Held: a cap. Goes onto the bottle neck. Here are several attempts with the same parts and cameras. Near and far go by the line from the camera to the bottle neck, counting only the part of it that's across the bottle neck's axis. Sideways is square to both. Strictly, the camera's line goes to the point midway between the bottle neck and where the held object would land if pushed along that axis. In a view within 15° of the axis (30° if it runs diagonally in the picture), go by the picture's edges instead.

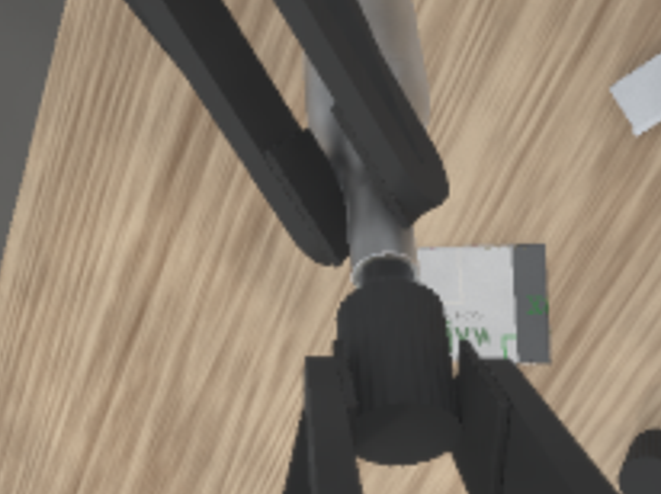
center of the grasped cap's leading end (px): [389, 314]
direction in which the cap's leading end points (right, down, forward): [-0.01, -0.78, 0.63]
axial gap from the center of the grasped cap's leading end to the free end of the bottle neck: 8.8 mm

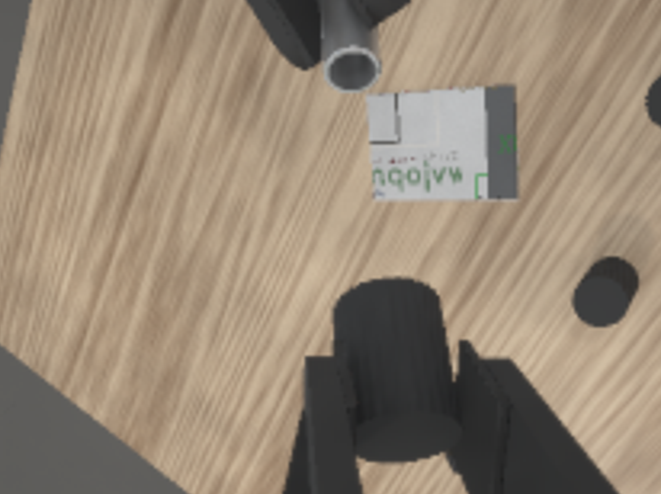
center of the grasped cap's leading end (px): [386, 309]
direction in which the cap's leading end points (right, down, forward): [-0.05, -0.84, 0.54]
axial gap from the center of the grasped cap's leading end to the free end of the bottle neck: 59.4 mm

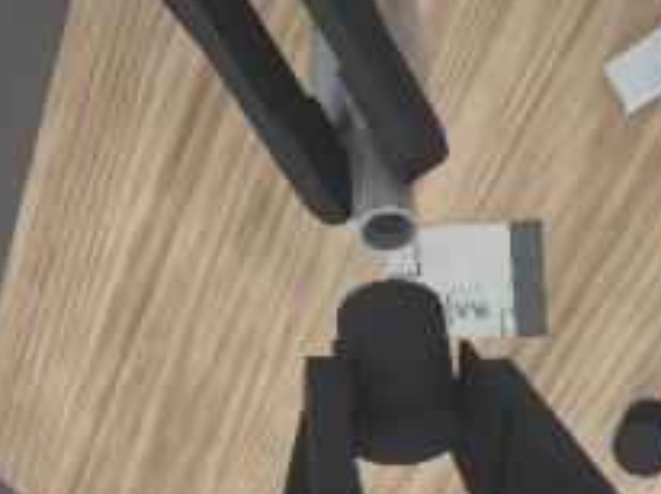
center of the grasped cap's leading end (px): [389, 314]
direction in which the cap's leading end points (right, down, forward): [-0.01, -0.78, 0.63]
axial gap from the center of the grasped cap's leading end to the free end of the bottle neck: 21.7 mm

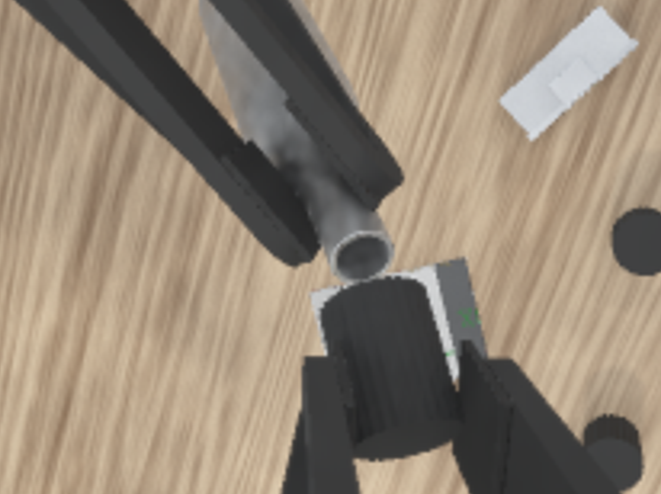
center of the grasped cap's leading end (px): [372, 304]
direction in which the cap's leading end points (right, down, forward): [-0.19, -0.89, 0.42]
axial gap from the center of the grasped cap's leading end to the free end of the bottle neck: 12.9 mm

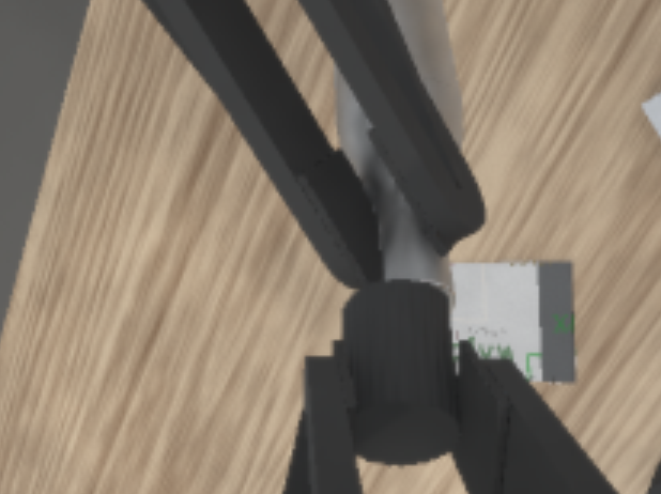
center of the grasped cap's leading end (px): [395, 314]
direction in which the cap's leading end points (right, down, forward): [0.04, -0.78, 0.63]
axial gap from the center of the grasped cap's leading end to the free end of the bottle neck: 2.4 mm

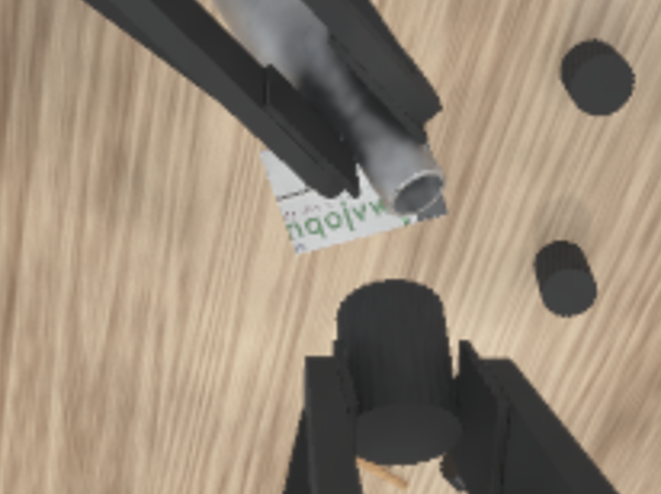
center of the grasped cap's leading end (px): [389, 314]
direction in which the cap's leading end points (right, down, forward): [-0.01, -0.78, 0.63]
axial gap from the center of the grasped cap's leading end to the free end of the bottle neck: 18.4 mm

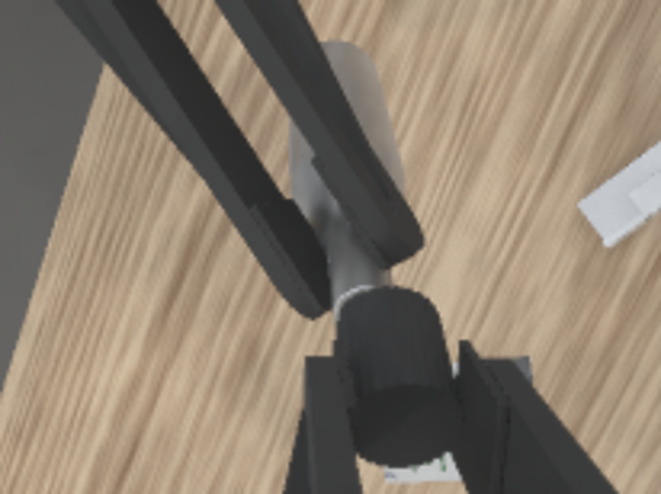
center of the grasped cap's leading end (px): [387, 328]
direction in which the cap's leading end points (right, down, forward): [-0.02, -0.63, 0.78]
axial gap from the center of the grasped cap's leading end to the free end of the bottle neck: 8.4 mm

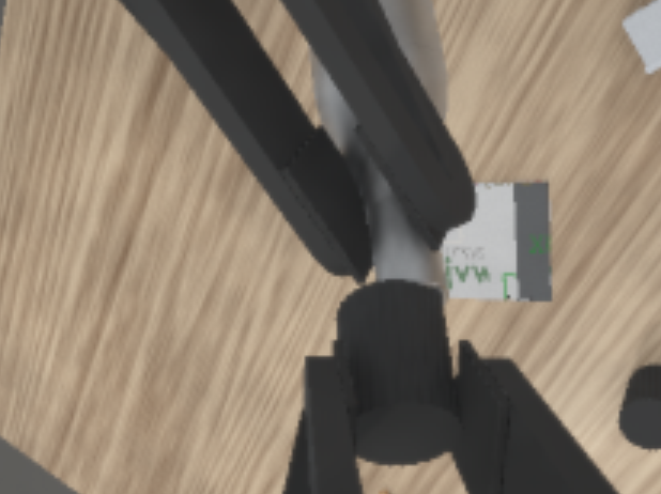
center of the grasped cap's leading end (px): [389, 314]
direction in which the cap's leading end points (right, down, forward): [-0.01, -0.78, 0.63]
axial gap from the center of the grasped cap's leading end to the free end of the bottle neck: 1.8 mm
